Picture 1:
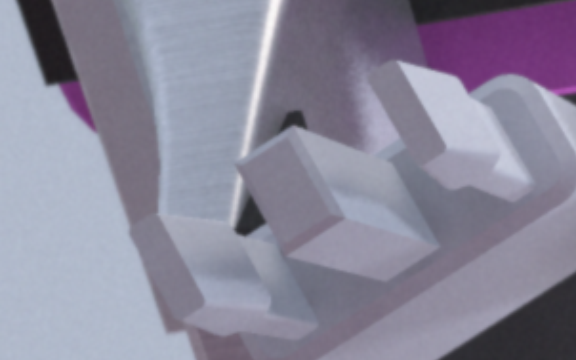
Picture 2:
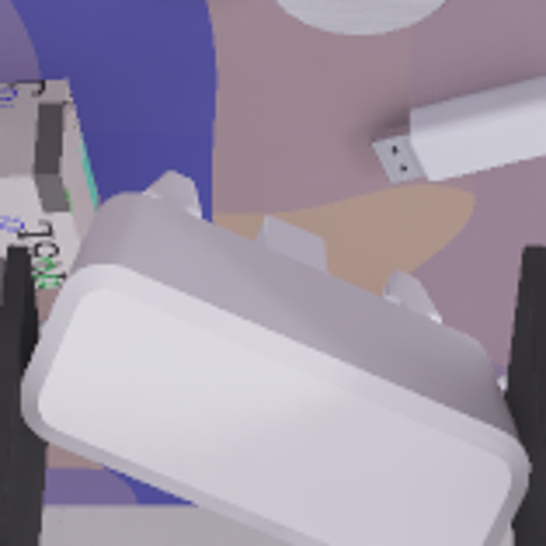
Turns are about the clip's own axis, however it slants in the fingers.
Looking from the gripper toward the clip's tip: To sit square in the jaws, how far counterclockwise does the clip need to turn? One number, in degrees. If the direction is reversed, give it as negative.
24
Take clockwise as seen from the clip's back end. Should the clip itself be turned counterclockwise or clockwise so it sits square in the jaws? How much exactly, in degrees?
counterclockwise, 24 deg
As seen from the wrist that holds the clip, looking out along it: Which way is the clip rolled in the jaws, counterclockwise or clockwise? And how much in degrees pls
clockwise, 24 deg
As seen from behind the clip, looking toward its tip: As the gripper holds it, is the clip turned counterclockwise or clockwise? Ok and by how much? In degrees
clockwise, 24 deg
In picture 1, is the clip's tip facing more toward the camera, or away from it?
toward
